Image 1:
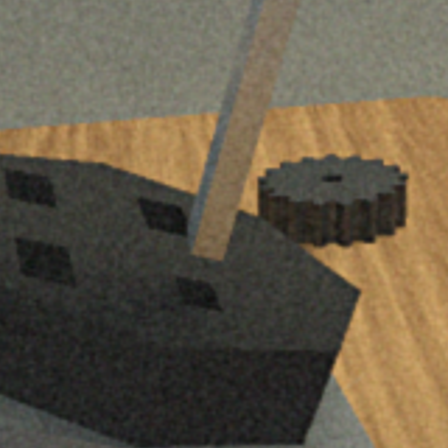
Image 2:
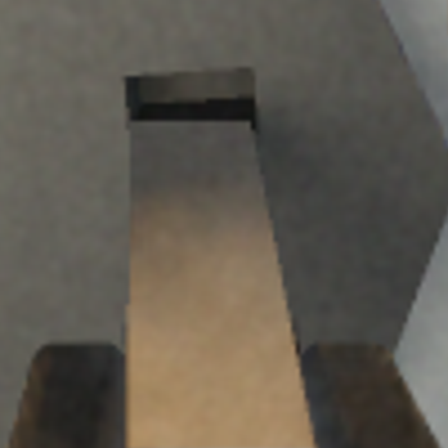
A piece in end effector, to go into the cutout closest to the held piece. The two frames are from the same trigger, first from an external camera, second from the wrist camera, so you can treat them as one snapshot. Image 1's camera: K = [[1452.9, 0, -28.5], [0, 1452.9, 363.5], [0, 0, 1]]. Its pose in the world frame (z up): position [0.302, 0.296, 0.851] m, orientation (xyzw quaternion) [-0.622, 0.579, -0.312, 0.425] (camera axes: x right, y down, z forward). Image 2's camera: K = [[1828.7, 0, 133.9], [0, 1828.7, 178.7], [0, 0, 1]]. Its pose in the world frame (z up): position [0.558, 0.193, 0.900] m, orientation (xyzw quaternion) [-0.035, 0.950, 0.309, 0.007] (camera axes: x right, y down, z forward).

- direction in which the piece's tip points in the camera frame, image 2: [0.00, -0.33, 0.94]
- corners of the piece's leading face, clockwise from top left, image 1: (187, 227), (217, 233), (222, 260), (191, 254)
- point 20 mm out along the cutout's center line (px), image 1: (231, 193)
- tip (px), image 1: (204, 243)
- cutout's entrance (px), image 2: (191, 105)
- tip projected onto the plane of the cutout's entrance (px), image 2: (193, 122)

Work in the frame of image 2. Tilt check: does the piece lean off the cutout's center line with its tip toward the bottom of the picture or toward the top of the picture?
up

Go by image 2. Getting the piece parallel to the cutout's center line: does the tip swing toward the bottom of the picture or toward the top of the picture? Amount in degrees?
down, 3 deg
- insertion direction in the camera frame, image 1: [-0.23, 0.87, 0.42]
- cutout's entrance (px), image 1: (198, 293)

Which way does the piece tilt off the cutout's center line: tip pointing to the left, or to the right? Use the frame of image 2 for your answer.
left

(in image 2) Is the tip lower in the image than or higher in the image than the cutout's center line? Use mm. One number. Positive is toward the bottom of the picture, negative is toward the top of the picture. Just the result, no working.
2
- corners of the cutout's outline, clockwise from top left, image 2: (123, 76), (253, 66), (258, 134), (130, 143)
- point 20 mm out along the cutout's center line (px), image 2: (183, 156)
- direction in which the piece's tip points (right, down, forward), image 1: [-0.18, 0.85, 0.49]
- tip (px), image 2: (189, 147)
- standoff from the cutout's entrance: 10 mm

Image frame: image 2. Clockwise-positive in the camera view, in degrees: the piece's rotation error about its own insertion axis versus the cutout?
5°

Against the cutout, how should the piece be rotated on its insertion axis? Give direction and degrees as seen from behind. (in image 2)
Anticlockwise 5°
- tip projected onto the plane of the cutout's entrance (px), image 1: (188, 291)
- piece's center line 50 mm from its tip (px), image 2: (208, 356)
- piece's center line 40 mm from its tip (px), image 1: (265, 32)

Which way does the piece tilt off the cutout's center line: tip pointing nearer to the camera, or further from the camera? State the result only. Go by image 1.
further

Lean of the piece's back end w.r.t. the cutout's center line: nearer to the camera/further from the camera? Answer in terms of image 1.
nearer
